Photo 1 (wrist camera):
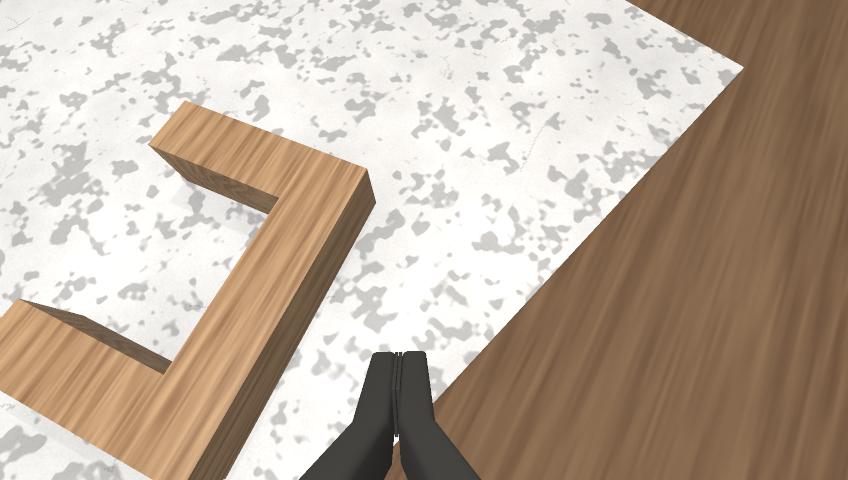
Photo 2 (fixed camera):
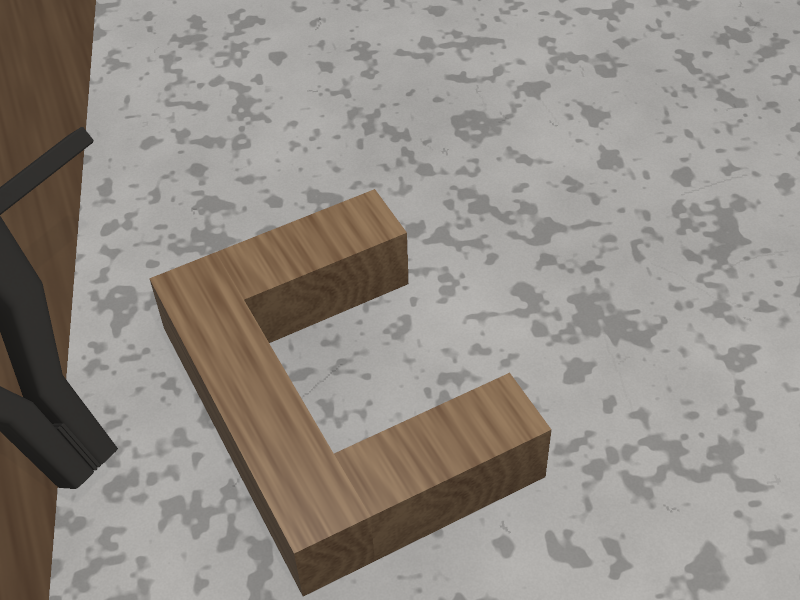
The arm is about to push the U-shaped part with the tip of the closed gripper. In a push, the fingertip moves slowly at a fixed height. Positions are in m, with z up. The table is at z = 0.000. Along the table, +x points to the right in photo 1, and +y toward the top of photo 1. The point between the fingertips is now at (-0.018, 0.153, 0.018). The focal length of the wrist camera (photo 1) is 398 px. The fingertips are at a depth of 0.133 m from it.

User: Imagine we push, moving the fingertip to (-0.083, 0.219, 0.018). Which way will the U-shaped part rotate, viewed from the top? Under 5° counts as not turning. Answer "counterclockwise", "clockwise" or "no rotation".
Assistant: counterclockwise

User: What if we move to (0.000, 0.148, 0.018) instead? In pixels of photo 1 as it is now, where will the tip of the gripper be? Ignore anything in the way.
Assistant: (451, 388)

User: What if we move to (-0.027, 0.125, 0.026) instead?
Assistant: (363, 474)

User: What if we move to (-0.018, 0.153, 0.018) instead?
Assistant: (400, 374)

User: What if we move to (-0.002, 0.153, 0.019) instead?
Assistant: (446, 373)

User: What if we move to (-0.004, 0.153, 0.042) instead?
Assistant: (443, 367)

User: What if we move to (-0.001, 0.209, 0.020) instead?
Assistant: (446, 219)
